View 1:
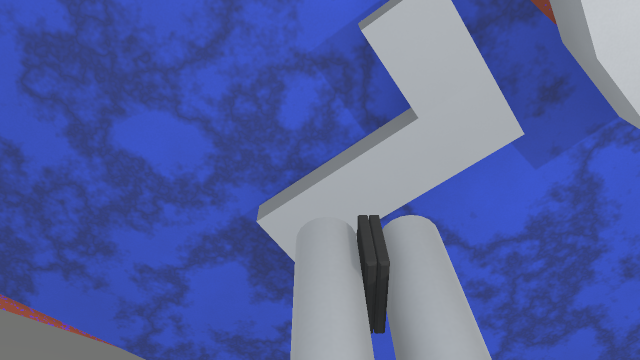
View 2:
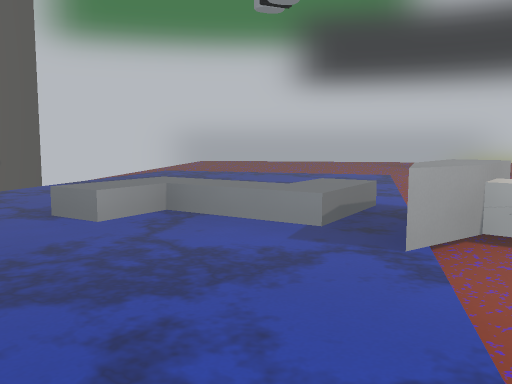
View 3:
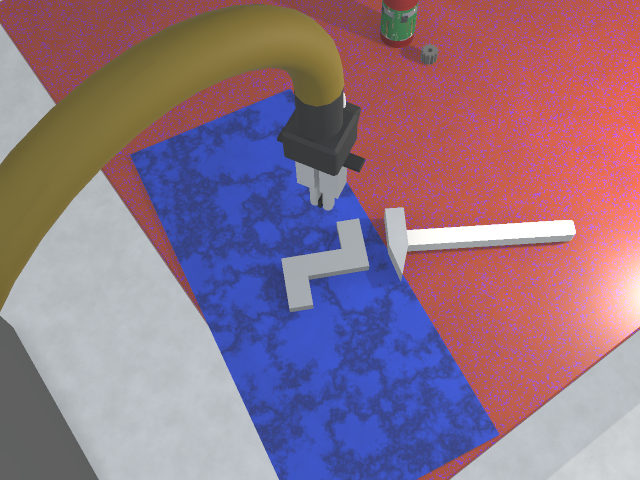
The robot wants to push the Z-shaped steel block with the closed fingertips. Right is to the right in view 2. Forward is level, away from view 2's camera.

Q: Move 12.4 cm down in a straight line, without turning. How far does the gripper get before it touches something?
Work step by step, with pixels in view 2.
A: Path of the gripper's tip: [275, 5] to [274, 243]
Height above the table: 10.1 cm to -2.3 cm
After 10.1 cm, a finger hits the table at [288, 202].
Answer: About 10.1 cm
